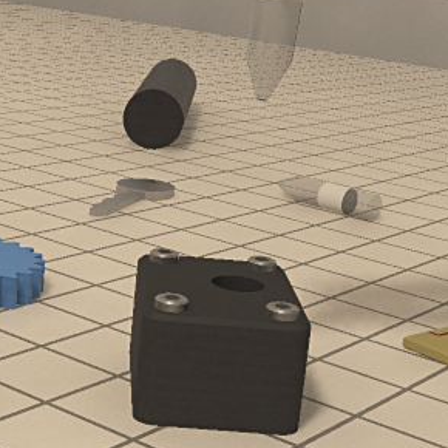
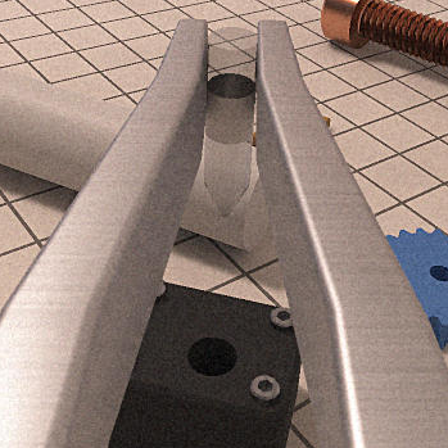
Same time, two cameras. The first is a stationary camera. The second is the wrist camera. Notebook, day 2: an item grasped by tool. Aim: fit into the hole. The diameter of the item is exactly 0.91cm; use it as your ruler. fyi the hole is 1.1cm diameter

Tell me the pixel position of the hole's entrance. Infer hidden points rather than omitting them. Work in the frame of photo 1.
(238, 283)
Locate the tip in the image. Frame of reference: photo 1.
(261, 99)
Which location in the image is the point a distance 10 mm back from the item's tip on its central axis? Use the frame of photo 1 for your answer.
(270, 49)
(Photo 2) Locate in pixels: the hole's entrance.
(212, 356)
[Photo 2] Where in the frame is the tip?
(225, 213)
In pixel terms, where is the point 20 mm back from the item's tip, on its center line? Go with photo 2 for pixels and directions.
(229, 130)
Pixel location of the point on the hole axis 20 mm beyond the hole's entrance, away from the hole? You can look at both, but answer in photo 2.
(218, 282)
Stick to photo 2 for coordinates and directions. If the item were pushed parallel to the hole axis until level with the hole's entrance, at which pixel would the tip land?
(212, 358)
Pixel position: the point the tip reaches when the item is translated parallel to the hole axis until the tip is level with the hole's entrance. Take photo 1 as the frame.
(240, 283)
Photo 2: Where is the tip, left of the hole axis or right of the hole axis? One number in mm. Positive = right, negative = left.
0.1
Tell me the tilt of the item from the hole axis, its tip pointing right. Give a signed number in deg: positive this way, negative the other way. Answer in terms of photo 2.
2
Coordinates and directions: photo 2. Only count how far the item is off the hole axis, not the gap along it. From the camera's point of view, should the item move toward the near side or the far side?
Toward the far side.
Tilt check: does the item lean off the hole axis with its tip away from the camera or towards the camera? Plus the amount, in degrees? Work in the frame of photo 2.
3° away
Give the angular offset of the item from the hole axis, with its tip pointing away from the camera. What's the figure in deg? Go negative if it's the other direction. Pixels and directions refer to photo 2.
3
